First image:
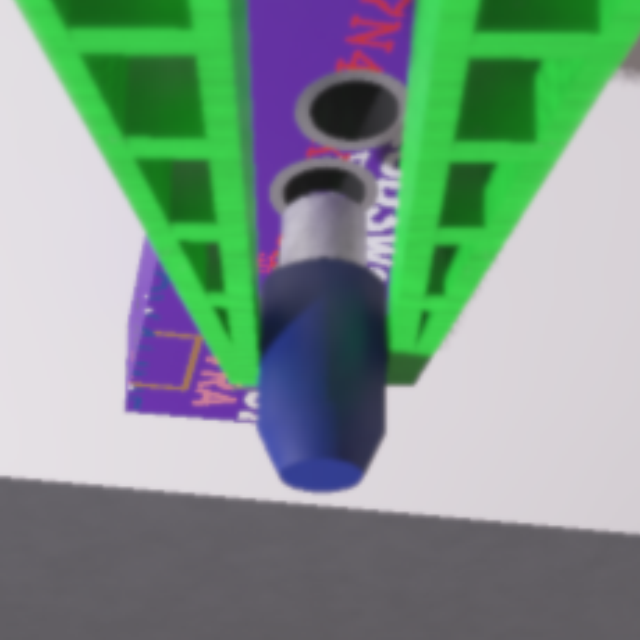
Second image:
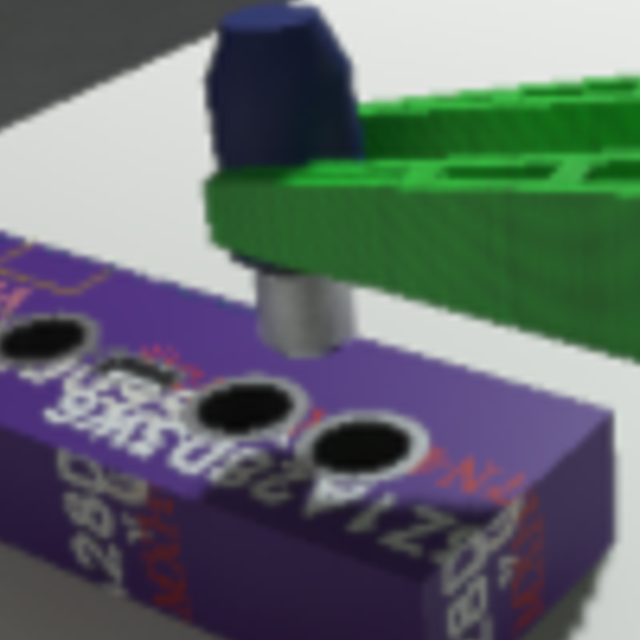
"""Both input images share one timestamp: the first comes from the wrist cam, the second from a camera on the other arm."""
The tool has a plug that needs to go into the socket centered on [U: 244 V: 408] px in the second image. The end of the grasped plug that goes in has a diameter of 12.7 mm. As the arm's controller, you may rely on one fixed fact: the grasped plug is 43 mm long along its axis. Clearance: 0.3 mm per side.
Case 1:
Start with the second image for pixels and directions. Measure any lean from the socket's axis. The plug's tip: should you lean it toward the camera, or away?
away
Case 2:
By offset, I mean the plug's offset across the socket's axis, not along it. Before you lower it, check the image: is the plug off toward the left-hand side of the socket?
No
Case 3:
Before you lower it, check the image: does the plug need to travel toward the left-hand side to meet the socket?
Yes
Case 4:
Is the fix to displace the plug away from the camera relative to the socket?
Yes
